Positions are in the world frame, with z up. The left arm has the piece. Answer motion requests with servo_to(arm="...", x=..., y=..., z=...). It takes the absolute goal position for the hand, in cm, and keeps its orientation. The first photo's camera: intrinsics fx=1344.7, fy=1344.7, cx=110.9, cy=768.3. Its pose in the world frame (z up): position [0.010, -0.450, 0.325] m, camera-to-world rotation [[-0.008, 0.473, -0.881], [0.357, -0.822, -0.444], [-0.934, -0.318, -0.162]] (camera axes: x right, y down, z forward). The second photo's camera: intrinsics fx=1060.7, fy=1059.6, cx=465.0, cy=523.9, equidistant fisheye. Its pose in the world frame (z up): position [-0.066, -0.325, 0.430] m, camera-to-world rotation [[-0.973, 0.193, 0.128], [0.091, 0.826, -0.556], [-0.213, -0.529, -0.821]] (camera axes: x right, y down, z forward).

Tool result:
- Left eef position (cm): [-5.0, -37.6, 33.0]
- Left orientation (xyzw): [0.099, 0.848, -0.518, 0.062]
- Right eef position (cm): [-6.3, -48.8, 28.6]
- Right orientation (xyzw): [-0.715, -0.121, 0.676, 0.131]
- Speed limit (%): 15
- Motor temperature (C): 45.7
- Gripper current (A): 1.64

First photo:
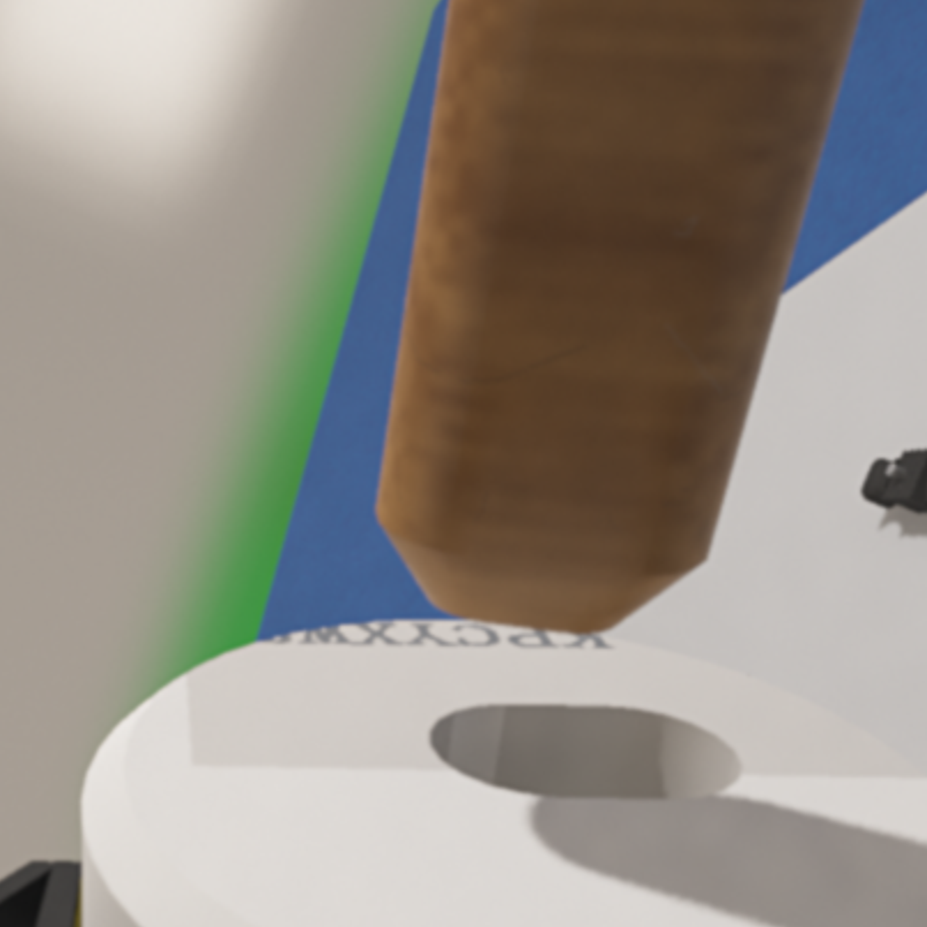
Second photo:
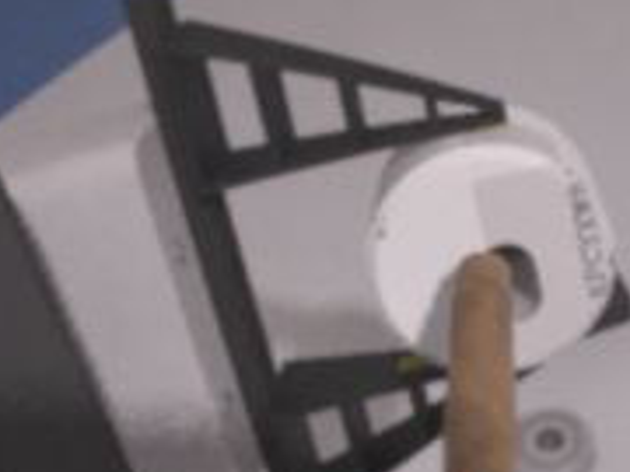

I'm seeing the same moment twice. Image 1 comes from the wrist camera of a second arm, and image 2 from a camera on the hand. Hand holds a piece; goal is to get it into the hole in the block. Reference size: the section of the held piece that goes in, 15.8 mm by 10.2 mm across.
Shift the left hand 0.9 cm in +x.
servo_to(arm="left", x=-4.1, y=-37.6, z=33.0)
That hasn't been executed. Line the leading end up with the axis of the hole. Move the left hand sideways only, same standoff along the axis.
servo_to(arm="left", x=-5.4, y=-37.4, z=32.4)
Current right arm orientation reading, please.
[-0.715, -0.121, 0.676, 0.131]
